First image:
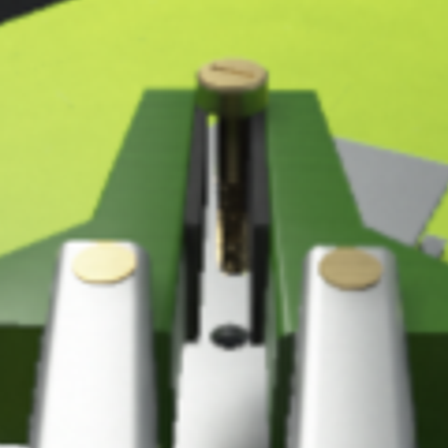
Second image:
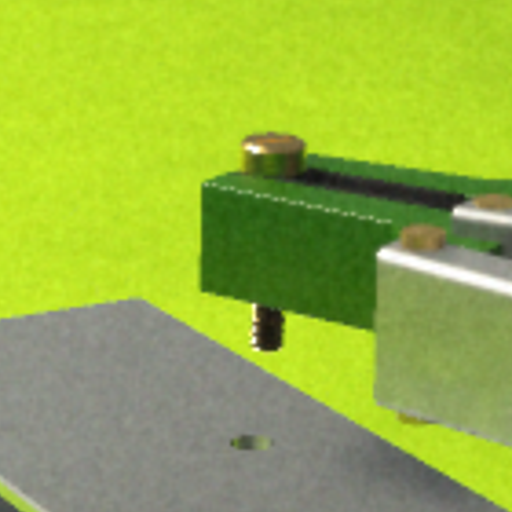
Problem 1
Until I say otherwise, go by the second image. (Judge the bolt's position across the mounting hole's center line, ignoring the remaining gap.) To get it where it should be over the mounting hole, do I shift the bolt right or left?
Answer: left
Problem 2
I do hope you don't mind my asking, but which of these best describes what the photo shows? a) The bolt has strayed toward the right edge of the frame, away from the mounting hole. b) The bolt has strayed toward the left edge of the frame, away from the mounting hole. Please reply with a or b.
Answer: a
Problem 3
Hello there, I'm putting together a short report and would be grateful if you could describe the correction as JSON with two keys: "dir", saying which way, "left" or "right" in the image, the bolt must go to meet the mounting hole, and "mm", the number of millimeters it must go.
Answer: {"dir": "left", "mm": 2}
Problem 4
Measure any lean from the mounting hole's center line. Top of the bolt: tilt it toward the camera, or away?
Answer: Away
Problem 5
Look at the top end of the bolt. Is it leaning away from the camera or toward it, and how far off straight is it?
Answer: Toward the camera, 2 degrees
